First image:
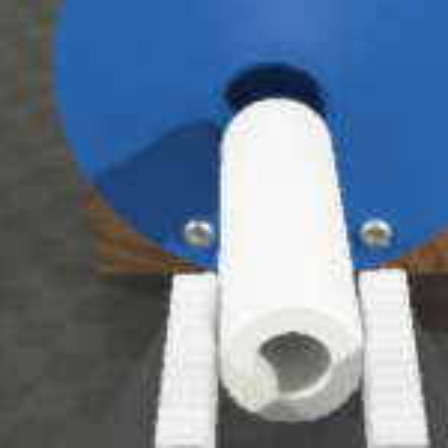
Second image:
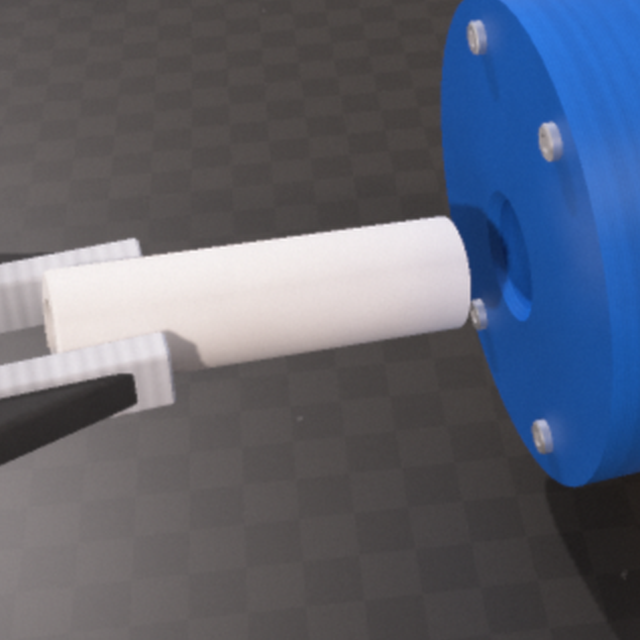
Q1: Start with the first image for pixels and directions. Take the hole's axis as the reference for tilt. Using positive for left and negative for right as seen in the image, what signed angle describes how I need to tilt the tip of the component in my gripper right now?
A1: -3.3°

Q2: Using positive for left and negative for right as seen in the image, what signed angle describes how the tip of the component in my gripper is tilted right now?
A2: 3.3°

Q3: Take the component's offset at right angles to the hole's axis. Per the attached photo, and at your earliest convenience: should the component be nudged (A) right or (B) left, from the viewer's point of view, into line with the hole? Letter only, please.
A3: B

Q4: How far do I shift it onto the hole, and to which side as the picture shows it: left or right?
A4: 1.3 mm to the left

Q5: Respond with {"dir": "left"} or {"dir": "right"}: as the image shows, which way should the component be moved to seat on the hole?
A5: {"dir": "left"}

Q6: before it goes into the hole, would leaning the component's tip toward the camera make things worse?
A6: no
